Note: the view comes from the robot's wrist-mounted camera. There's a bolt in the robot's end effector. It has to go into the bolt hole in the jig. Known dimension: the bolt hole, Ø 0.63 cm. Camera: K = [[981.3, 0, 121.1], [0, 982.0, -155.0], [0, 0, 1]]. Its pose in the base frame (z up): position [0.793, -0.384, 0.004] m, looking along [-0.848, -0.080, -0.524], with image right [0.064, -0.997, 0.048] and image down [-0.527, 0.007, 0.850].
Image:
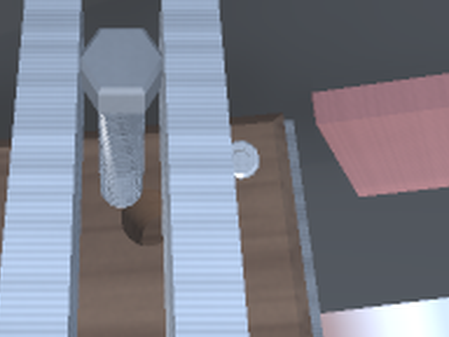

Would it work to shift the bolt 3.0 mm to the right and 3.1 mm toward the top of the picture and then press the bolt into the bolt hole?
No. That move goes the wrong way. Swing the bolt's tail end 9.3° to the left and 15.8° toward the bottom of the picture, pivoting on its leading end. Move the bolt 3.0 mm to the right and 3.1 mm toward the bottom of the picture. Then push it straight in.
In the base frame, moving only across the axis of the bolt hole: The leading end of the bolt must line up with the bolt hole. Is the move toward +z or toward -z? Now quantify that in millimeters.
+z, 3.2 mm
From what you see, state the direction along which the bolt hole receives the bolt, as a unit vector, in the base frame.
[-0.97, -0.23, 0.00]
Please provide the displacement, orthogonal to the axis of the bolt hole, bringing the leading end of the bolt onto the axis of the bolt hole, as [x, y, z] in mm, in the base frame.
[0.7, -2.7, 3.2]
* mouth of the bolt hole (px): (148, 217)
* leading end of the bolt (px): (121, 188)
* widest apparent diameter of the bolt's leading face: 41 px
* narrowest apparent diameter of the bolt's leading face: 39 px
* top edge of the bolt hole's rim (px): (147, 188)
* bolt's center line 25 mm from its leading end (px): (121, 63)
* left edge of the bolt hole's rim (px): (121, 218)
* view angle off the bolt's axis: 27.8°
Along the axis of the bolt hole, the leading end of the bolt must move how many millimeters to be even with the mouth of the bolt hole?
Can't tell exactly when looking along the axis: about 0 to 10 mm. A side view would settle it.
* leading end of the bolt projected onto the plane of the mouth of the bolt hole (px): (122, 190)
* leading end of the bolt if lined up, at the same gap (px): (147, 215)
